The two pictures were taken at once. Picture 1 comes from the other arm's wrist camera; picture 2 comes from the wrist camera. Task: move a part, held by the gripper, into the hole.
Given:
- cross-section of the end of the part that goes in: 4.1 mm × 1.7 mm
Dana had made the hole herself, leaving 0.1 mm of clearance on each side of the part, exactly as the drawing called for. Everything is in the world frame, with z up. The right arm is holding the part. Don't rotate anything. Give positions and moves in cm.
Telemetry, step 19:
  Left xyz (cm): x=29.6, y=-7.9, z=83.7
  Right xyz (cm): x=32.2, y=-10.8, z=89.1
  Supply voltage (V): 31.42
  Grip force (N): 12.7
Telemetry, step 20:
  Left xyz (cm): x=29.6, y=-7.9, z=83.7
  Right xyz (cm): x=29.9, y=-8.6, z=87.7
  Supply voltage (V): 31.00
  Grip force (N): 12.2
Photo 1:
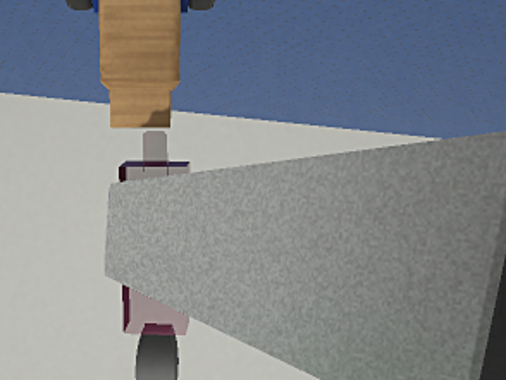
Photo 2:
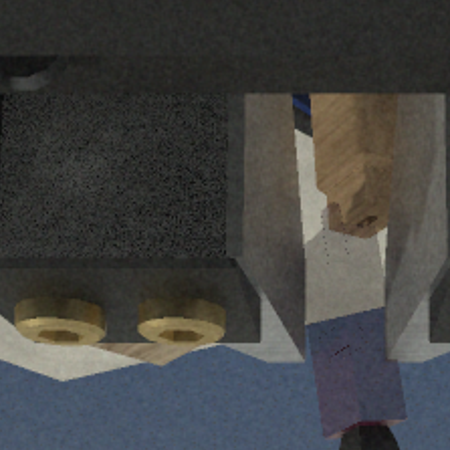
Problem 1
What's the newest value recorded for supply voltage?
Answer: 31.00 V
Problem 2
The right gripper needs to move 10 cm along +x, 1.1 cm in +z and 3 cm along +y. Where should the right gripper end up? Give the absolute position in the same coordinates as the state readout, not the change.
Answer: x=39.9, y=-5.6, z=88.8
